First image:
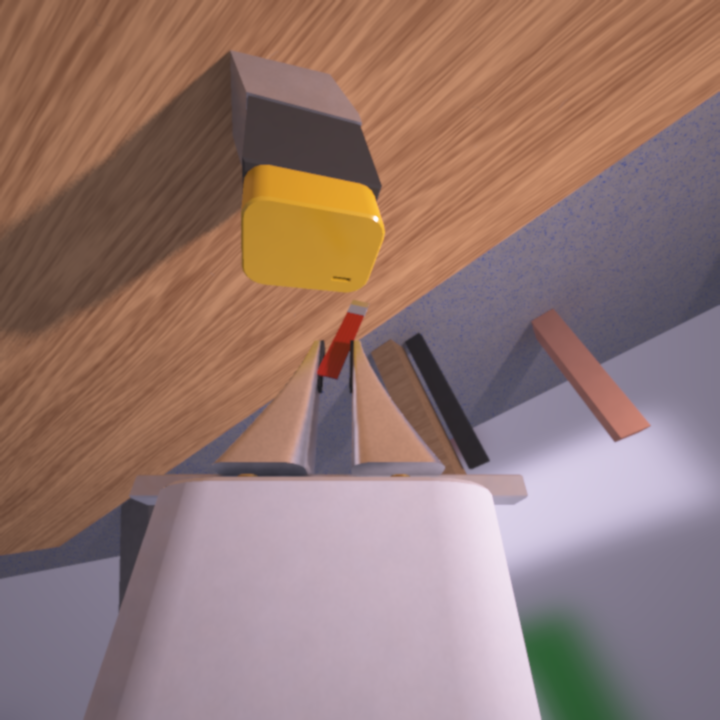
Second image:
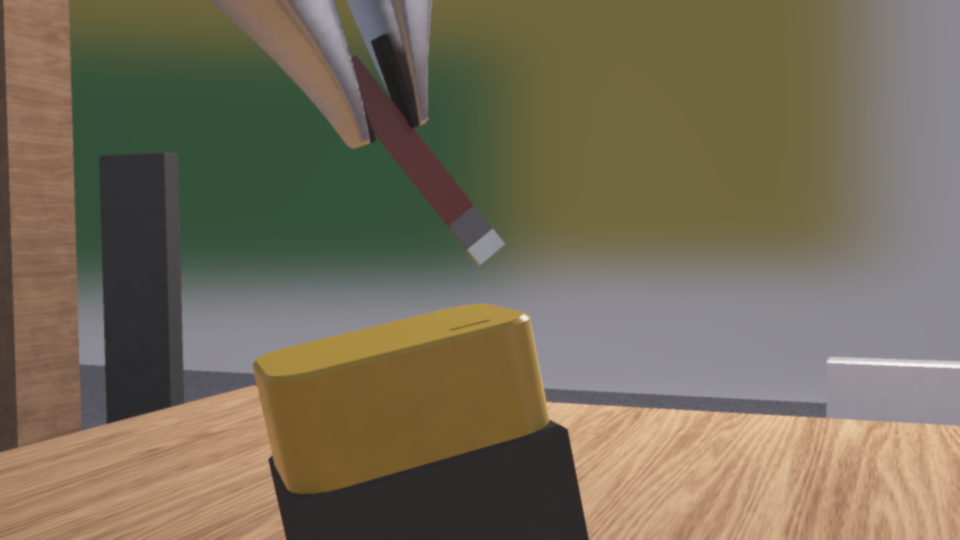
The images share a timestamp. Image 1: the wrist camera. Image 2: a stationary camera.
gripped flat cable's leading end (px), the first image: (361, 302)
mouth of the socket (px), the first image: (341, 279)
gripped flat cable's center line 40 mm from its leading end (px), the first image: (334, 360)
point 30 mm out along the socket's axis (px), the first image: (350, 331)
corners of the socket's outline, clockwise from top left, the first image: (332, 276), (350, 278), (349, 281), (332, 279)
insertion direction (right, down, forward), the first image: [-0.15, -0.82, 0.55]
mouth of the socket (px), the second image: (469, 325)
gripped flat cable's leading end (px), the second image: (491, 254)
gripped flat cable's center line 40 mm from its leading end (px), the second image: (367, 96)
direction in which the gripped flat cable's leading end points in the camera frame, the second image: [0.62, 0.78, 0.07]
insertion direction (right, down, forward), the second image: [0.19, 0.98, 0.10]
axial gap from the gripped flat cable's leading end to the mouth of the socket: 13 mm
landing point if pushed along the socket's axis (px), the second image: (504, 316)
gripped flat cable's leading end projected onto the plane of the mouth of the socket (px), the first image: (356, 281)
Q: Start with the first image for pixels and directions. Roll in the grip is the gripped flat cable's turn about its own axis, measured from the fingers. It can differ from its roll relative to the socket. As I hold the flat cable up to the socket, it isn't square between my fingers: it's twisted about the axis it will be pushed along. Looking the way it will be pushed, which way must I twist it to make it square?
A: Counterclockwise
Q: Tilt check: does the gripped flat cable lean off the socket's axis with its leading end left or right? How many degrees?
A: right, 20 degrees
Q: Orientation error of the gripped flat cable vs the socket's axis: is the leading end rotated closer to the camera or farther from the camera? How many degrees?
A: farther, 19 degrees
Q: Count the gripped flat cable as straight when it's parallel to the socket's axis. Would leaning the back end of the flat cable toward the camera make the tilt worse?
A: Yes
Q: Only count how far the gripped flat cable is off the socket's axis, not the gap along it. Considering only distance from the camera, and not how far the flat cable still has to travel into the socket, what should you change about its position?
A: Move it closer to the camera
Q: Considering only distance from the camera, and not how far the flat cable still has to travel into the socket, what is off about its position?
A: It is too far from the camera
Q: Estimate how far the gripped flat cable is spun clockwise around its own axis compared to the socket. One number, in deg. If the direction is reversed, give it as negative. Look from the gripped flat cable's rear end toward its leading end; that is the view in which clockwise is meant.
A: -11
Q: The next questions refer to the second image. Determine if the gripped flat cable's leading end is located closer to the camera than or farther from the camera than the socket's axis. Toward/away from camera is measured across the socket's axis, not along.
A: farther
